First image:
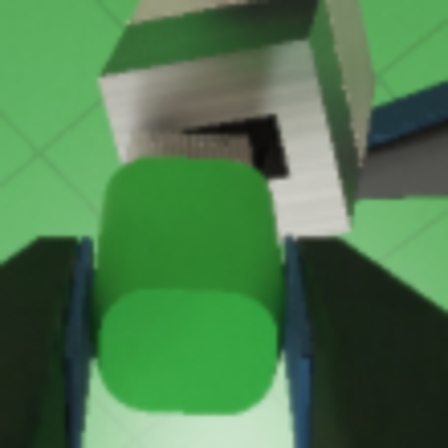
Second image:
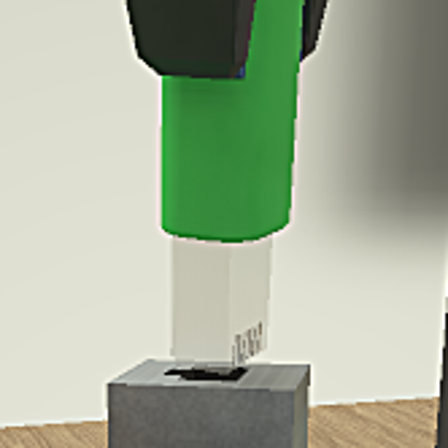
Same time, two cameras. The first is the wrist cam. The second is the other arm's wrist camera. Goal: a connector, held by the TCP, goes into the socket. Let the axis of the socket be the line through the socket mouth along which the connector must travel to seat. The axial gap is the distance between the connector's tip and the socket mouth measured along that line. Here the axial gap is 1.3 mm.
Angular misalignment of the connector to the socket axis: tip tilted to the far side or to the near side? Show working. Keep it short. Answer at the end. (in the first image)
Tip at (187, 164)
30 mm back along its center line: (187, 282)
If it were straight, that would be at (133, 306)
The difference has a component of 38.8 px to the near side
At about 10.37 px/mm, that's 38.8 / 10.37 = 3.7 mm
Its rear end leans asin(3.7 / 30) = 7° that way, so its tip points to the far side
Answer: far side

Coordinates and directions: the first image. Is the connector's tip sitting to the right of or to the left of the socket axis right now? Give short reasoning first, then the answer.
Tip at (187, 164), socket at (225, 155)
Gap along the axis ≈ 1.3 mm
Pushed straight in, it lands at (189, 159)
Its miss has a component of 32.1 px left
Scale that way ≈ 10.07 px/mm
Offset = 32.1 / 10.07 = 3.2 mm
Answer: left

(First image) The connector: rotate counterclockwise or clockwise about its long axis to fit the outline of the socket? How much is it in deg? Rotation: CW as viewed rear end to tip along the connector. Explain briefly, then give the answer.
Across its tip, its midline runs from (129, 161) to (246, 167)
Matched to the socket, that would run from (131, 177) to (245, 151)
So it's rolled about 17° clockwise
Answer: 17° counterclockwise

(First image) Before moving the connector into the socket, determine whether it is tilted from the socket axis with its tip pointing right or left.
left

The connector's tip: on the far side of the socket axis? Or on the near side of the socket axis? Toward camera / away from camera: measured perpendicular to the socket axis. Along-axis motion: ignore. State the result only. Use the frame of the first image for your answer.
far side

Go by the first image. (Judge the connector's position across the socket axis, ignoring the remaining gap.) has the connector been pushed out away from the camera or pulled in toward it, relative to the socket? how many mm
pushed out away from the camera, 1.8 mm
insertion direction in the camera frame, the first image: [0.18, -0.49, 0.85]
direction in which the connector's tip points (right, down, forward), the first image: [0.02, -0.42, 0.91]
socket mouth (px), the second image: (214, 373)
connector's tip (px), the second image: (221, 358)
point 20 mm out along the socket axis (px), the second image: (217, 190)
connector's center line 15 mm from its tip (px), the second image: (225, 228)
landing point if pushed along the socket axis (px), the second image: (221, 369)
